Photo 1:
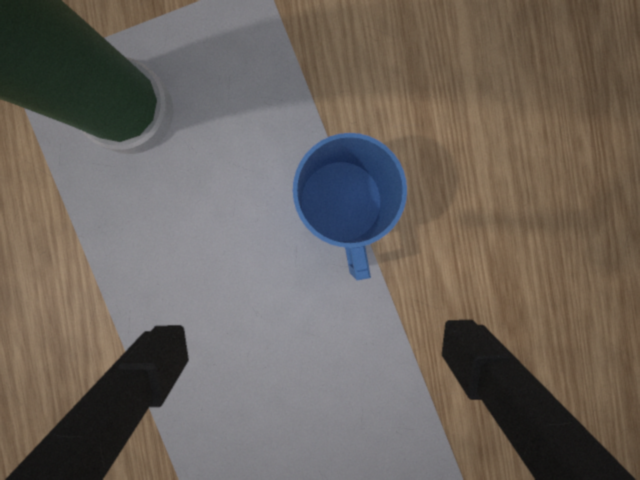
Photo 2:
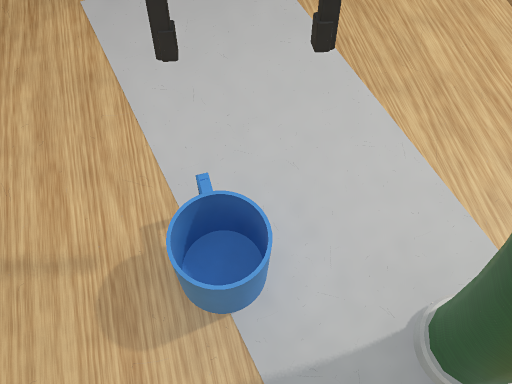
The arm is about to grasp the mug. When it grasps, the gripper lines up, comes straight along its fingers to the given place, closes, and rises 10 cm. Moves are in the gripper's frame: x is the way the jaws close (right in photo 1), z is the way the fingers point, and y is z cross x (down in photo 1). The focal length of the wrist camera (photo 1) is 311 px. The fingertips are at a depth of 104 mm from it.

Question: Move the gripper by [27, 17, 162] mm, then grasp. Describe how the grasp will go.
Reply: It's held firmly, and lifts cleanly.
